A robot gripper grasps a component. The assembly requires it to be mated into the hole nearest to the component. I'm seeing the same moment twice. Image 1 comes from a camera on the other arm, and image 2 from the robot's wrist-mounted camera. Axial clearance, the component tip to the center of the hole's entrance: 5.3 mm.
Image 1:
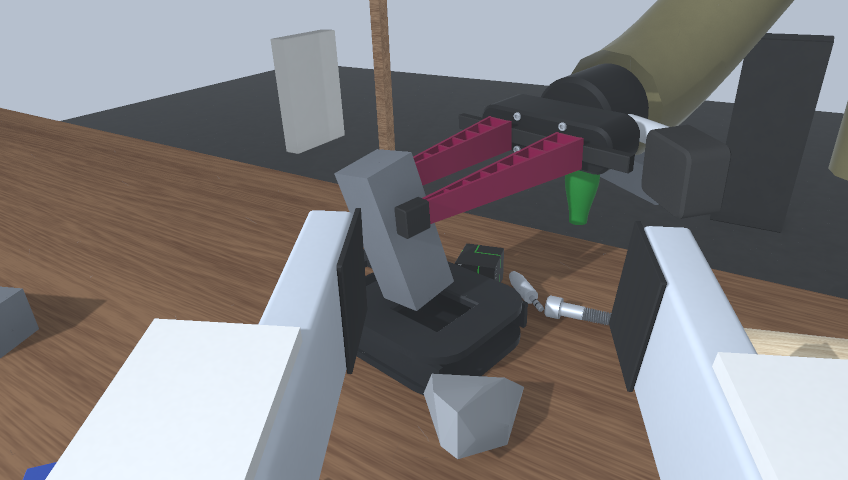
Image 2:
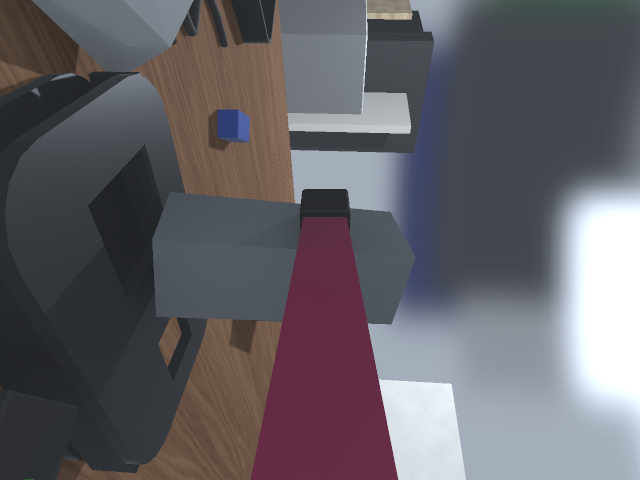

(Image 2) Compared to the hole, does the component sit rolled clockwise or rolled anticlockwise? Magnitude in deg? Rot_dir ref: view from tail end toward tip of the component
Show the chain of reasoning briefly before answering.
Across its tip, its midline runs from (161, 213) to (164, 287)
Matched to the hole, that would run from (161, 215) to (165, 284)
So it's rolled about 5° clockwise
Answer: clockwise, 5°
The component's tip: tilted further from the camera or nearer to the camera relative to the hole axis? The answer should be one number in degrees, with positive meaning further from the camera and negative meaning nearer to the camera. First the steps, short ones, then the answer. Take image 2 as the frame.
If it were straight, the component would be seen about 66° from end-on
It's seen about 81° from end-on
Its tail end leans 81 - 66 = 15° further from the camera, so its tip points nearer to the camera
Answer: -15
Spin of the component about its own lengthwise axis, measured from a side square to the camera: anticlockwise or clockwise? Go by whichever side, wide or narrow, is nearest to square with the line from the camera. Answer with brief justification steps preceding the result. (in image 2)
Across its tip, its midline runs from (161, 213) to (164, 287)
Square to the camera, that would run from (167, 207) to (159, 297)
So it's rolled about 36° anticlockwise
Answer: anticlockwise
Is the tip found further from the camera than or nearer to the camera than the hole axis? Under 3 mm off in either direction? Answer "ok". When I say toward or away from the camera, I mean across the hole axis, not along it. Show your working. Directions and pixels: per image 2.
Image 2: tip at (163, 252), hole at (137, 221)
Image 1: tip at (418, 289), hole at (434, 305)
Let g be the gap along the axis, d the offset away from image 2's camera, and s the offset downward in image 2
s ≈ 8.9 mm
In image 2 it looks 7.7 mm out along the axis: 0.89 g + 0.46 d - 0.02 s = 7.7
In image 1 it looks -8.2 mm across the axis (right is positive): -0.99 d - 0.16 s = -8.2
Solving: g = 5.3 mm, d = 6.8 mm
Answer: further
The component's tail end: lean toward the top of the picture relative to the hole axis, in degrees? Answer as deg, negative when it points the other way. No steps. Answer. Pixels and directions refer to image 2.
-2
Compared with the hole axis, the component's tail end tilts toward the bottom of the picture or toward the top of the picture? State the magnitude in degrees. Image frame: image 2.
down, 2°
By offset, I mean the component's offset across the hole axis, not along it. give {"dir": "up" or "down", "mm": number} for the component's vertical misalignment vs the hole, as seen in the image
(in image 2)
{"dir": "down", "mm": 8.9}
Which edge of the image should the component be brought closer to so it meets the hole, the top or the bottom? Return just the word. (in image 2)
top
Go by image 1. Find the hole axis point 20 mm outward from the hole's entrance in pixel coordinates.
(433, 272)
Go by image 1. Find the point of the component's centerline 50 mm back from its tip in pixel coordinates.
(389, 208)
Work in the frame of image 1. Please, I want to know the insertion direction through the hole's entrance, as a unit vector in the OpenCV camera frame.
[0.03, 0.89, 0.45]
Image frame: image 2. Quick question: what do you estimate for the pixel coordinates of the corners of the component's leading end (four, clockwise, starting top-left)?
(169, 191), (171, 261), (156, 316), (152, 239)
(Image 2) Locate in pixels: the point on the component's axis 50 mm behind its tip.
(320, 262)
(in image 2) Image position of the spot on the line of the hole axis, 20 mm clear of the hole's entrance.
(203, 224)
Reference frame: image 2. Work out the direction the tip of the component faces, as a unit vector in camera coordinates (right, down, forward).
[-0.98, -0.07, -0.20]
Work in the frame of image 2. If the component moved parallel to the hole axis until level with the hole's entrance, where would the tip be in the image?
(146, 251)
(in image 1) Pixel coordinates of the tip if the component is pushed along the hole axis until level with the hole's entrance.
(418, 298)
